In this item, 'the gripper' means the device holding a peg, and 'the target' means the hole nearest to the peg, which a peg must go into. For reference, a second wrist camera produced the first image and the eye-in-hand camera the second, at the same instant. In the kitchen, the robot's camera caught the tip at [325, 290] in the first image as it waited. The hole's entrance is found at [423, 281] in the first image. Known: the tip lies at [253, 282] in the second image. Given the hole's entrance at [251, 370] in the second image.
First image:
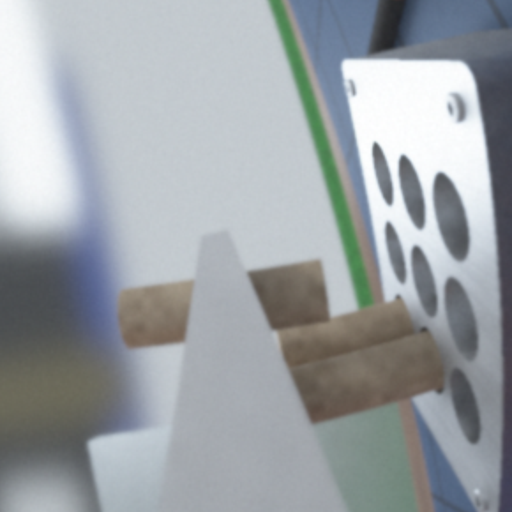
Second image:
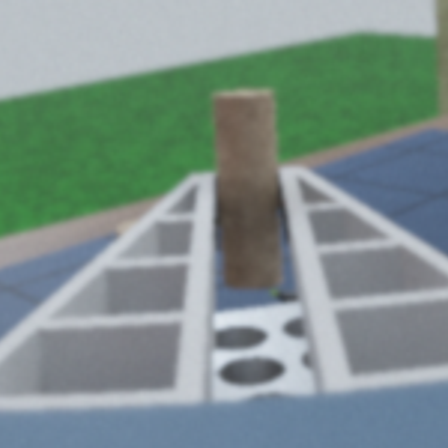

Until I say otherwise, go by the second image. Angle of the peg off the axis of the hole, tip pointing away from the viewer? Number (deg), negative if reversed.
-6

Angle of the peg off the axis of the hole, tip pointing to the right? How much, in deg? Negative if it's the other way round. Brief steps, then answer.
Tip at [253, 282]
30 mm back along its center line: [244, 126]
If it were straight, that would be at [241, 129]
The difference has a component of 3.8 px to the right
At about 5.42 px/mm, that's 3.8 / 5.42 = 0.7 mm
Its rear end leans asin(0.7 / 30) = 1° that way, so its tip points to the left
So: -1

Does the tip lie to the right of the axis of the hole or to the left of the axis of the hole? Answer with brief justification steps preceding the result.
Tip at [253, 282], hole at [251, 370]
Gap along the axis ≈ 17.3 mm
Pushed straight in, it lands at [259, 363]
Its miss has a component of 8.8 px to the right
Scale that way ≈ 5.16 px/mm
Offset = 8.8 / 5.16 = 1.7 mm
So: Right

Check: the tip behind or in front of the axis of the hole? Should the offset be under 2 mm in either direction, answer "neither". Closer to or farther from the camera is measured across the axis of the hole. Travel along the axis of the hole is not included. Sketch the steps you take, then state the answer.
The second image: tip at [253, 282], hole at [251, 370]
The first image: tip at [325, 290], hole at [423, 281]
Let g be the gap along the axis, d the offset away from the second image's camera, and s the offset to the right in the second image
s ≈ 1.7 mm
In the second image it looks 16.8 mm out along the axis: 0.9 g + 0.44 d = 16.8
In the first image it looks -3.1 mm across the axis (down is positive): -0.57 d - 0.82 s = -3.1
Solving: g = 17.2 mm, d = 3.0 mm
So: Behind

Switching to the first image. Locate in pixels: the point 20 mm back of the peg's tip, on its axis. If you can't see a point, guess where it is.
[213, 307]

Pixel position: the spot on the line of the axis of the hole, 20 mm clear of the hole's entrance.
[315, 311]

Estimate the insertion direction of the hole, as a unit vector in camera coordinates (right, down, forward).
[0.97, -0.24, -0.10]

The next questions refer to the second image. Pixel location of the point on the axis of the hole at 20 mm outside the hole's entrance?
[243, 275]

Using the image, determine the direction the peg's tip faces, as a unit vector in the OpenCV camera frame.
[0.05, 1.00, 0.04]

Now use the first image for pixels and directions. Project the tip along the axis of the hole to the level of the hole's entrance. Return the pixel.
[417, 265]

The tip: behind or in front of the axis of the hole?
Behind

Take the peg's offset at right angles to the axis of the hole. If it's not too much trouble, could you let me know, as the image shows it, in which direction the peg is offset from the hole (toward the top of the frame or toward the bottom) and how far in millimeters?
Toward the top of the frame, 3.1 mm

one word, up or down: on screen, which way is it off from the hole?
up
